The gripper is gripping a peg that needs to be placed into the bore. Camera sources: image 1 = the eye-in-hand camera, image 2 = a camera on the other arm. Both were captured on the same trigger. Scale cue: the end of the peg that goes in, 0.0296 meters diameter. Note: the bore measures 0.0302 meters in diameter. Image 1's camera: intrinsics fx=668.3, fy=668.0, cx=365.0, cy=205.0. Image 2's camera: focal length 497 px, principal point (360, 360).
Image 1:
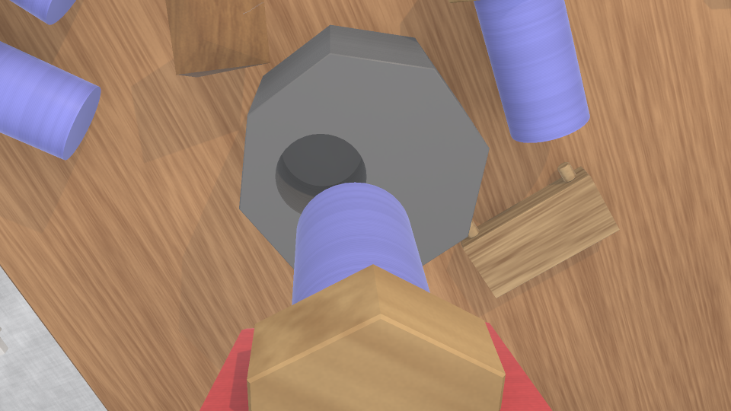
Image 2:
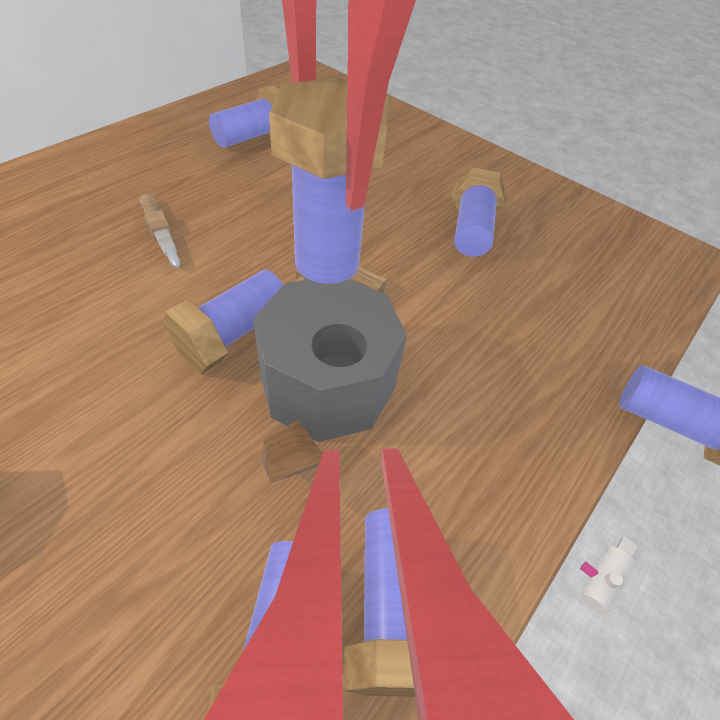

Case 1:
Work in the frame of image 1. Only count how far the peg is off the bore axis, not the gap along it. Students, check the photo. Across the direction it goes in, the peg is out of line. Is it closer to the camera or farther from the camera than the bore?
Closer

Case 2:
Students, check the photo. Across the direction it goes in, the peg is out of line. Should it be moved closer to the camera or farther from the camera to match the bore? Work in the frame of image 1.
Farther

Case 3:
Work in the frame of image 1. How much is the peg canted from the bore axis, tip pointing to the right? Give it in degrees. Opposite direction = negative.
-1

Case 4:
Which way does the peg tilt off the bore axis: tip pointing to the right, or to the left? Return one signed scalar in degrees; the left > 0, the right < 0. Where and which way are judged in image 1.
+1

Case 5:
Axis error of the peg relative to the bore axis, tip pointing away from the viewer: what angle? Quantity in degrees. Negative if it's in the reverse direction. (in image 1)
0
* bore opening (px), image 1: (321, 177)
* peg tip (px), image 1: (353, 235)
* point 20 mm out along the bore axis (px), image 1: (320, 201)
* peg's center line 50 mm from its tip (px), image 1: (366, 354)
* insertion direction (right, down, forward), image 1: [-0.05, -0.41, 0.91]
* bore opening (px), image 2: (339, 344)
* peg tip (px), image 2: (327, 261)
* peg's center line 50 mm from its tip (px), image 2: (330, 160)
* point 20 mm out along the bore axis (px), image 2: (341, 319)
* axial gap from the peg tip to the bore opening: 52.0 mm
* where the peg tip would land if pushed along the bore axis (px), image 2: (324, 335)
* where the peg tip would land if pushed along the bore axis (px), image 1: (348, 164)

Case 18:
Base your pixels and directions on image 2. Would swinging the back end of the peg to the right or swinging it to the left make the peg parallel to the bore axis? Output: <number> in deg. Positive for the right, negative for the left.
0
